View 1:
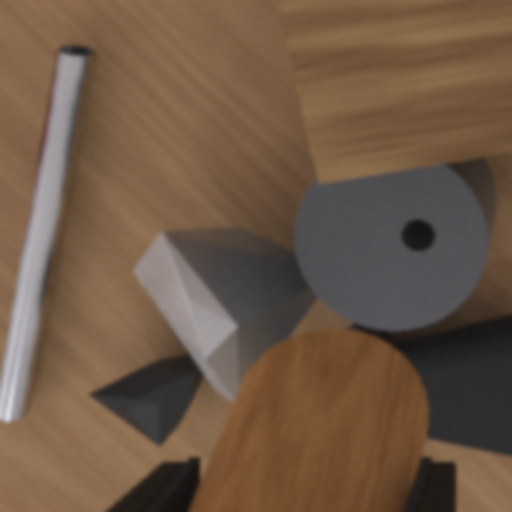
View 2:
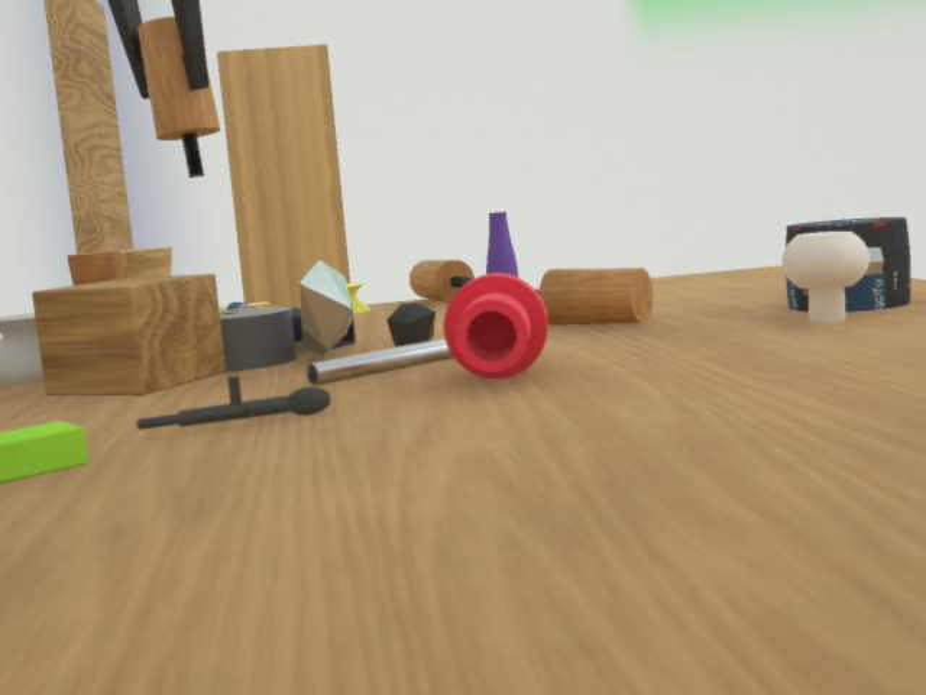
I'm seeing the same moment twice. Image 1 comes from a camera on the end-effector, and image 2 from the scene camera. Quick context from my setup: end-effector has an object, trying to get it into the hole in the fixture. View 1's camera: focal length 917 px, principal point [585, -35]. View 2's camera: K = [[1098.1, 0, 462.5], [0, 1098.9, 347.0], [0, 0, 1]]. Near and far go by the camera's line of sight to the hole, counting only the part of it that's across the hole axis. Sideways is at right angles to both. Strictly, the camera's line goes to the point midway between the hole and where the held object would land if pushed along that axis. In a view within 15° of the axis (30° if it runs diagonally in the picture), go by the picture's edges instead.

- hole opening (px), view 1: [418, 235]
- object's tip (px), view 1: [350, 346]
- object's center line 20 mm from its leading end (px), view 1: [331, 416]
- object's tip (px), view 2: [196, 176]
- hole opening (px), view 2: [229, 313]
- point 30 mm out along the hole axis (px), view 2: [222, 252]
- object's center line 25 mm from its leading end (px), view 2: [186, 124]
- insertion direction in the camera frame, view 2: [0.08, 0.99, 0.14]
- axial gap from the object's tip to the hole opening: 67.5 mm
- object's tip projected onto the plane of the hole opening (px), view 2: [212, 316]
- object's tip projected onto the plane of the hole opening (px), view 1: [418, 196]

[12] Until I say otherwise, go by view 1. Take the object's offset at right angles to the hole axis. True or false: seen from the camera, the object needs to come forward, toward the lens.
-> False

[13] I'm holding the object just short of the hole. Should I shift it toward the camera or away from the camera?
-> I should shift it away from the camera.

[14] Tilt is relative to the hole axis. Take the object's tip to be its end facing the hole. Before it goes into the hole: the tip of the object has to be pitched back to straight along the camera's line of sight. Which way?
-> Toward the lens
